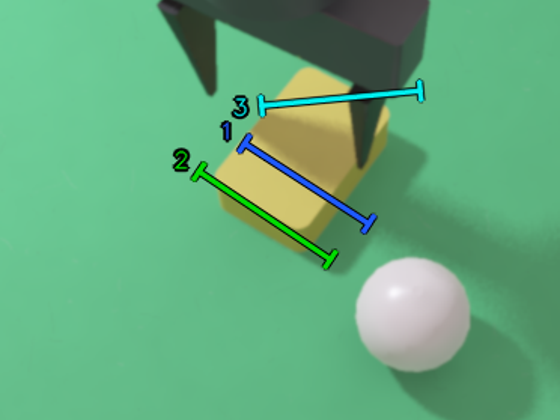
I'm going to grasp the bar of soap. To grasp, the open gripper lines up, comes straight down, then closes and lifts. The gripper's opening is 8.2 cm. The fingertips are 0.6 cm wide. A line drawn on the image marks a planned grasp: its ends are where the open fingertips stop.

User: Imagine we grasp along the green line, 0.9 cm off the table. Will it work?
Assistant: Yes.
